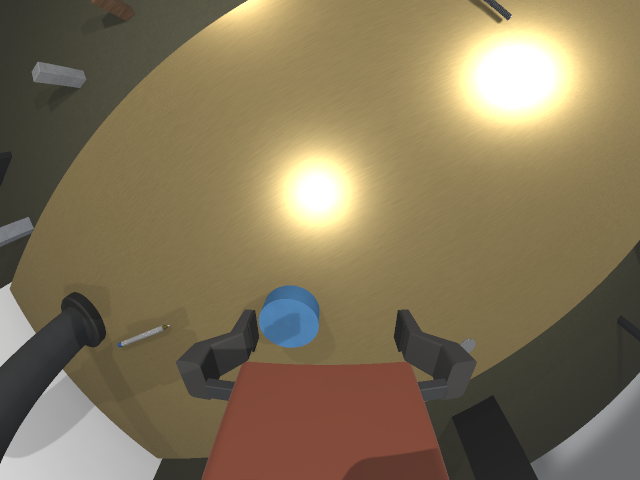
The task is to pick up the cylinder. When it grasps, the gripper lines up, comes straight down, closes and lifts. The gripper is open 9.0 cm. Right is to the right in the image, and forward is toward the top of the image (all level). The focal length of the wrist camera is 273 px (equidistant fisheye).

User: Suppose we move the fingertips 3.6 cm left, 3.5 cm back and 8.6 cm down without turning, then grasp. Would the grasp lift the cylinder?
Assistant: Yes

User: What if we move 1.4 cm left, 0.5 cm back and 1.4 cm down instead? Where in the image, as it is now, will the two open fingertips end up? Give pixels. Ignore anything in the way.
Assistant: [244, 317] and [371, 318]

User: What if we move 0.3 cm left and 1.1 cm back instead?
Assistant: [255, 337] and [389, 337]
